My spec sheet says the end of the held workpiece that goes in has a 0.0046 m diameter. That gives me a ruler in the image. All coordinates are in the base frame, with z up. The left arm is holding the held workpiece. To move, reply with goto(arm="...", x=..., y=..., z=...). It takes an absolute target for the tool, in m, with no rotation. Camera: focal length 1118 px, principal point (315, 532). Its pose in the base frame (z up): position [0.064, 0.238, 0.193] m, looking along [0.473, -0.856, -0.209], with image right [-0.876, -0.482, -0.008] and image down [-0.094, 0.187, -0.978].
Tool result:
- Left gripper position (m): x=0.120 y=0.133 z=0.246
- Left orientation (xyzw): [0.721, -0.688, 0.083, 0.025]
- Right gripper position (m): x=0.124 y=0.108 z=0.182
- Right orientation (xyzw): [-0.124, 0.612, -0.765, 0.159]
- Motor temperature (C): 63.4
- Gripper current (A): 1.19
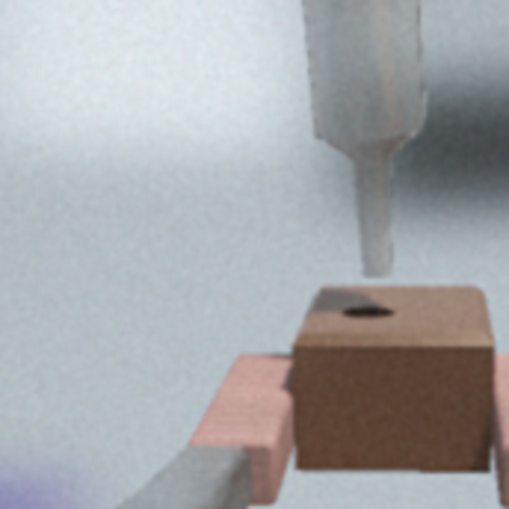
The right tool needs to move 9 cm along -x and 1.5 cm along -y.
goto(arm="right", x=0.034, y=0.093, z=0.182)
